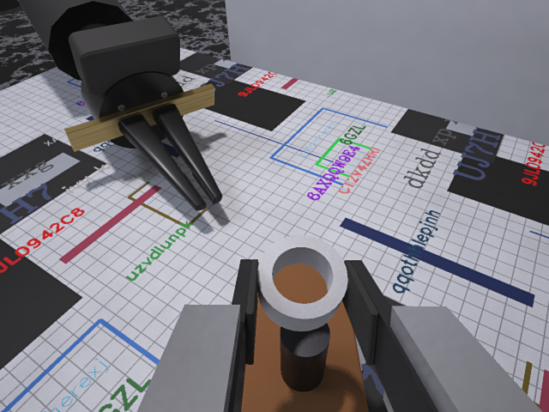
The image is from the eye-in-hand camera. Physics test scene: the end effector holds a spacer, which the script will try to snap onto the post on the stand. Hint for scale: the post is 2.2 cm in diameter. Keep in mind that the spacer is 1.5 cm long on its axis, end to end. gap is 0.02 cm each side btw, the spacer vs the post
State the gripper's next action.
Tilt the spacer's rear end 4° left and 11° away from the camera, pivoting on its bottom. Shift the spacer 3.4 mm right and 4.0 mm towards the camera. Then slide it straight on.
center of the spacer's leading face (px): [299, 289]
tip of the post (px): [305, 332]
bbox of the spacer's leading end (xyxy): [258, 252, 340, 331]
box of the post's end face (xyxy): [280, 310, 330, 356]
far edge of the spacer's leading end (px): [302, 252]
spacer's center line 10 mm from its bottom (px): [301, 279]
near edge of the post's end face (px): [303, 356]
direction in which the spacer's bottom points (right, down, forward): [-0.03, 0.56, 0.83]
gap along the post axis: 26.7 mm
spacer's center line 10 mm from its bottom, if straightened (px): [300, 274]
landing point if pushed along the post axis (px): [297, 323]
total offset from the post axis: 5.3 mm
